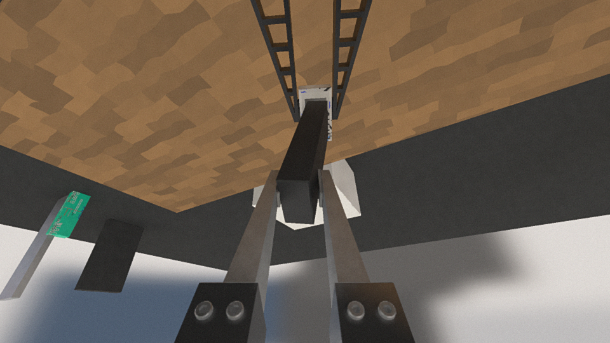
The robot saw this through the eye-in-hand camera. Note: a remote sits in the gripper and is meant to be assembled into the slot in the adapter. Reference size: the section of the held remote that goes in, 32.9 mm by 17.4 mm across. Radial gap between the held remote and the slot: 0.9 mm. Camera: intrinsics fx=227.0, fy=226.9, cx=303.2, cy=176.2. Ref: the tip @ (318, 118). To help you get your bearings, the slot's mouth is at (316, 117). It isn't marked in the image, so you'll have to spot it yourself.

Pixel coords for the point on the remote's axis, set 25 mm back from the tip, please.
(314, 131)
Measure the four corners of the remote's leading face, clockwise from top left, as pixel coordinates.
(308, 101), (326, 101), (327, 134), (310, 134)
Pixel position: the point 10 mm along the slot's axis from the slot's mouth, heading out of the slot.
(316, 121)
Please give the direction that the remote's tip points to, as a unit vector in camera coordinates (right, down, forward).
[0.16, -0.63, 0.76]
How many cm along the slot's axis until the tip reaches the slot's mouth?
Hard to tell from this far: probably 0 to 2 cm. A closer look would settle it.
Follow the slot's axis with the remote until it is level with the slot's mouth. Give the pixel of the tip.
(317, 116)
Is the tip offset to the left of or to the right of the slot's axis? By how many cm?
0.2 cm right
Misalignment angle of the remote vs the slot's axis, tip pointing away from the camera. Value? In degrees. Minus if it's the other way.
-5.3
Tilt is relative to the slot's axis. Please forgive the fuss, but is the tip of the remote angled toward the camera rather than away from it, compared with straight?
Yes
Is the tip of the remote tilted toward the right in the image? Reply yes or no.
yes
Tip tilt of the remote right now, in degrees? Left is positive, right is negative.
-10.5°
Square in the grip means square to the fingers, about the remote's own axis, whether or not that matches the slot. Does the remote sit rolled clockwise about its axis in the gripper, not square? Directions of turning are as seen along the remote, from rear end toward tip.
no
